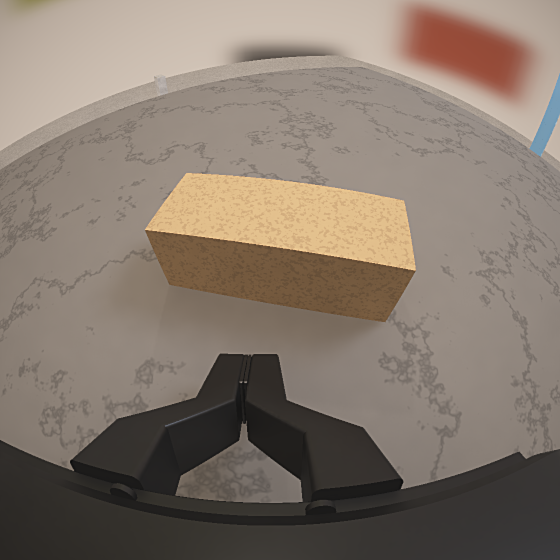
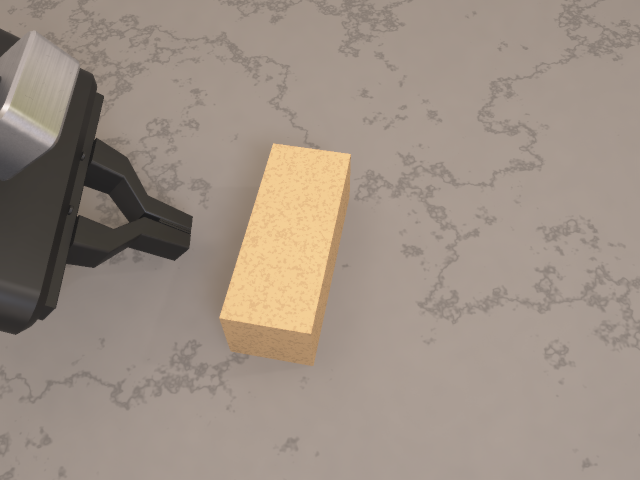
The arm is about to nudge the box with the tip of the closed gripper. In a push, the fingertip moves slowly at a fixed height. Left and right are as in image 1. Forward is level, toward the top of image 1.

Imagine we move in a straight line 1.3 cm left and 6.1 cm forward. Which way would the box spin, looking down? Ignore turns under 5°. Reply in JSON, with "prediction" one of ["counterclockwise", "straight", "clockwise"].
{"prediction": "clockwise"}
